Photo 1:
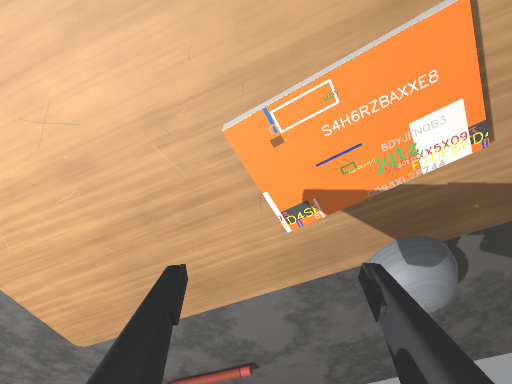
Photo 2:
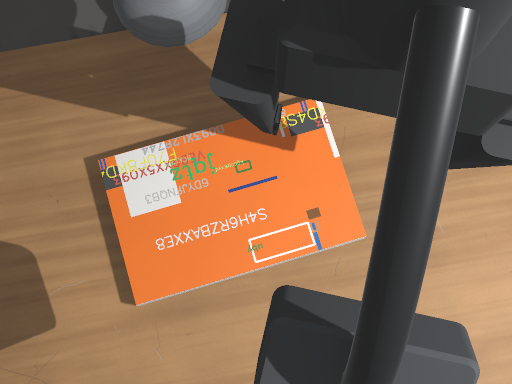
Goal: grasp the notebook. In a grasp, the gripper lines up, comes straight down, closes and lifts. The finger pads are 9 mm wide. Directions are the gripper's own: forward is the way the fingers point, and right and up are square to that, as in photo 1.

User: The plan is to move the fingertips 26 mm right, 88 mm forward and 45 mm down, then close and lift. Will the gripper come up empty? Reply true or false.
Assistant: true

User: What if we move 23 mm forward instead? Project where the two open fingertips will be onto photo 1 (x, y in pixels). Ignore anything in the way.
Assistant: (195, 233) and (344, 232)

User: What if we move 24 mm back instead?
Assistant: (174, 325) and (381, 322)
